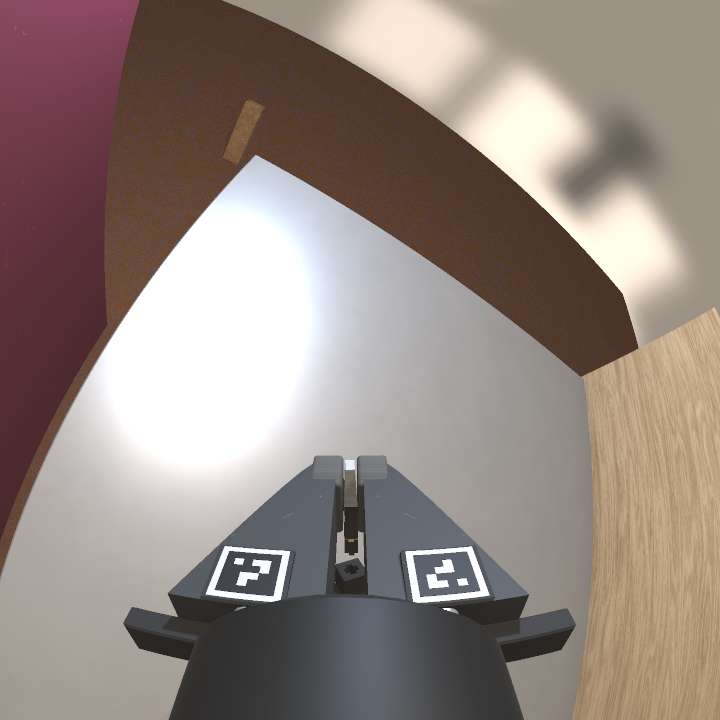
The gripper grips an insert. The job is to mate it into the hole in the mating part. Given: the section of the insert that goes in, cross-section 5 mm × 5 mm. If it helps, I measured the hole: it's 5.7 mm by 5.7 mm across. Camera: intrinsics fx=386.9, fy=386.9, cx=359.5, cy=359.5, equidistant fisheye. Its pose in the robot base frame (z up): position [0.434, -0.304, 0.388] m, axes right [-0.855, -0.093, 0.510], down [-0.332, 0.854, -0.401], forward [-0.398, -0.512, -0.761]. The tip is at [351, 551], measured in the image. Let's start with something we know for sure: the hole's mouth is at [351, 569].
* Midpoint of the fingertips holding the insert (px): [350, 478]
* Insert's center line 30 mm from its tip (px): [350, 486]
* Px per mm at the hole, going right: 2.5
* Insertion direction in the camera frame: [0.00, 0.96, 0.26]
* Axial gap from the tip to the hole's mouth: 14.4 mm
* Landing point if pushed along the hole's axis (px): [351, 576]
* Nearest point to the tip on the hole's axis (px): [350, 543]
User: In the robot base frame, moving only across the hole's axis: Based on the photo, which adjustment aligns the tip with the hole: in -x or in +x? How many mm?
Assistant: -x, 1.0 mm
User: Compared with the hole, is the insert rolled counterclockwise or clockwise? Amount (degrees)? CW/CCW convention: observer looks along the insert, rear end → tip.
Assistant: Unclear from this view: probably between 27° clockwise and 1° counterclockwise. I'd look again from closer, or from another side.
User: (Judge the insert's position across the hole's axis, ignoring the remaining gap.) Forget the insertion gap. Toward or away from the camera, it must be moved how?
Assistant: Away from the camera
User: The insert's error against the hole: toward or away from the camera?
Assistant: Toward
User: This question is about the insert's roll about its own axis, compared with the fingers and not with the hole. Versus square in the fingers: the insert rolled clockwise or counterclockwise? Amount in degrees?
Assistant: Hard to tell from this view: probably between 17° clockwise and 11° counterclockwise. I'd look again from closer, or from another side.
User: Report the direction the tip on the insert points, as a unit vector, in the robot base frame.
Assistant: [-0.43, 0.69, -0.59]
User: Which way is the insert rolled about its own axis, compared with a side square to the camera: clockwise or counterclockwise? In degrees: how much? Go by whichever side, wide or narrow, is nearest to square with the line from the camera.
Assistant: Can't tell exactly from this view: somewhere between 6° clockwise and 22° counterclockwise. I'd look again from closer, or from another side.
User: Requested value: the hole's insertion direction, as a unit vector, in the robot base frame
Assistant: [-0.43, 0.69, -0.59]
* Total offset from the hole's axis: 4.2 mm
